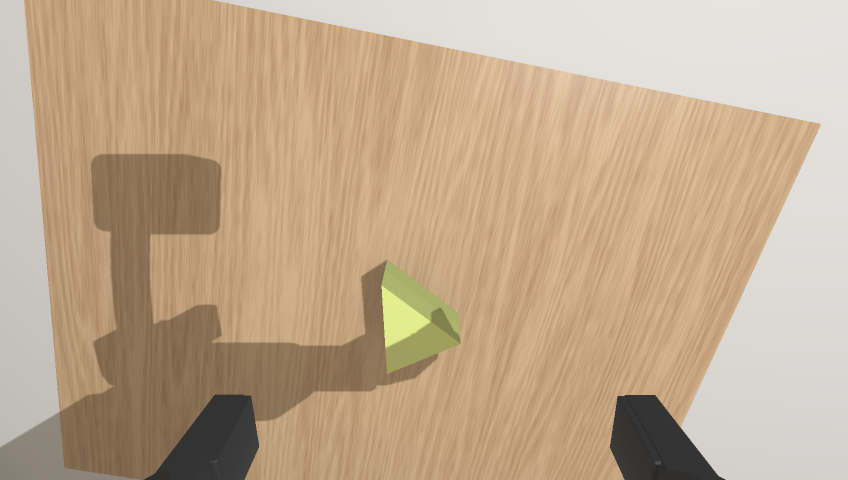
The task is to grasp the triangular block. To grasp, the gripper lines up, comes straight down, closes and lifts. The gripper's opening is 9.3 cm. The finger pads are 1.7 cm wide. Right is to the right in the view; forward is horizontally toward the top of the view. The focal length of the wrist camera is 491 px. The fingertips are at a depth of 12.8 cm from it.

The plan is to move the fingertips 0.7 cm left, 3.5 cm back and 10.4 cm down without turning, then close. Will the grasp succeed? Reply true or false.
true

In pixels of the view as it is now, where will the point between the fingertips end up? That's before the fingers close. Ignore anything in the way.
(417, 330)

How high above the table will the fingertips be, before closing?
2.7 cm
